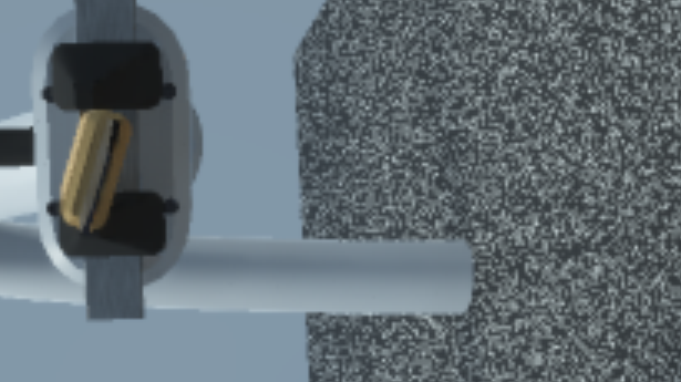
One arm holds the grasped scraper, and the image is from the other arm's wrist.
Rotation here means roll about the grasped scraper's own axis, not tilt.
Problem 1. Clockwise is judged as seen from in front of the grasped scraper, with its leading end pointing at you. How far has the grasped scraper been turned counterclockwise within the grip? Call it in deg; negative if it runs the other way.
-18
